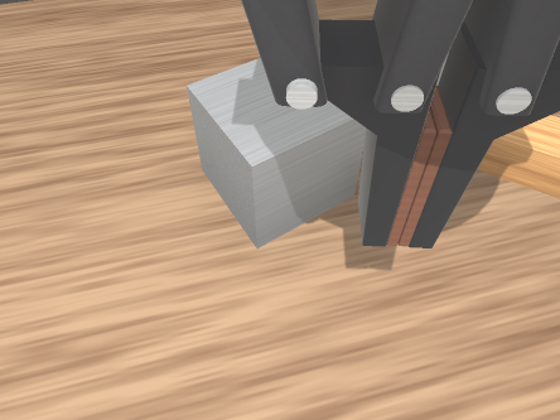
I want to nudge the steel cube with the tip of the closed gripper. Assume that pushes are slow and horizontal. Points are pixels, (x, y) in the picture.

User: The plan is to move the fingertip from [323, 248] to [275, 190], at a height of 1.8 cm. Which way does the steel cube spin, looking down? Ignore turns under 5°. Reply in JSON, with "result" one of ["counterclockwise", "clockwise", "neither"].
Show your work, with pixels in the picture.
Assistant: In the picture, it goes mostly up.
The center of mass is at [275, 144]. Projected to the push's height, it's at [275, 153].
The push's line passes left of the center of mass.
Pushing up, left of the center of mass, turns it clockwise.
Answer: {"result": "clockwise"}
